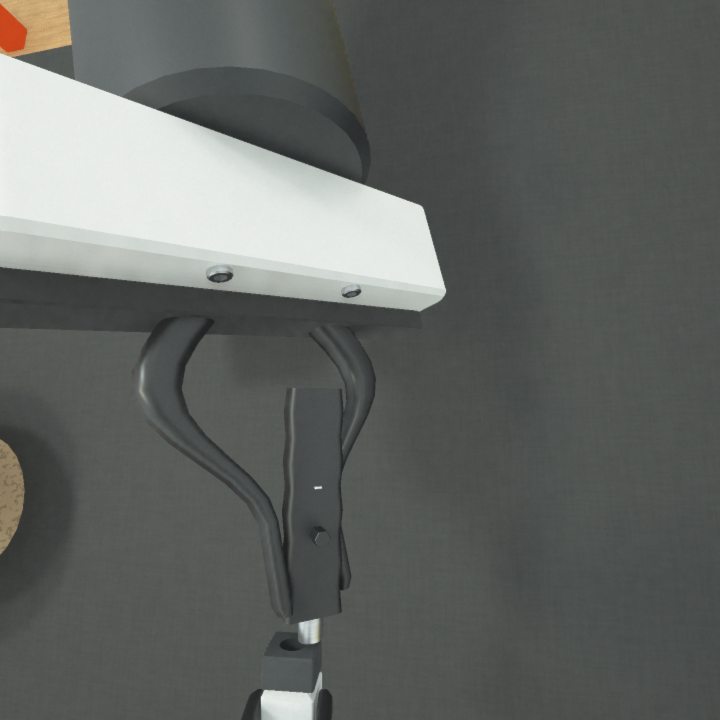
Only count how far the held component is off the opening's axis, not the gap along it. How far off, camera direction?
1 mm too close to the camera.
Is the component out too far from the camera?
No
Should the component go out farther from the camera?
Yes
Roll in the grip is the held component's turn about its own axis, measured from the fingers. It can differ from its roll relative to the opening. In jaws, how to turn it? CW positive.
-19°
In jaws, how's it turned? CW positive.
+19°
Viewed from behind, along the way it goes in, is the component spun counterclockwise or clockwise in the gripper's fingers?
clockwise
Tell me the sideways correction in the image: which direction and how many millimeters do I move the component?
Left, 4 mm
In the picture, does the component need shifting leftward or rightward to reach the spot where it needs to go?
It needs shifting leftward.
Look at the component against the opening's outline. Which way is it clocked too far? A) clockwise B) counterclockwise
B
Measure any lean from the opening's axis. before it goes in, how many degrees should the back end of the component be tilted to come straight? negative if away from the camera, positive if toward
+2°
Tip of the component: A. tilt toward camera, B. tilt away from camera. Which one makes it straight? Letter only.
B
